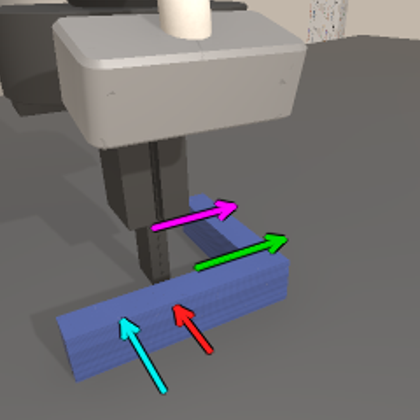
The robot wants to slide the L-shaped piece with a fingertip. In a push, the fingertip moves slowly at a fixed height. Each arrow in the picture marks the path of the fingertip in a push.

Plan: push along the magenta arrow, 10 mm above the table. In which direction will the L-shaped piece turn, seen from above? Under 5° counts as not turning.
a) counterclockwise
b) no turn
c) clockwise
c
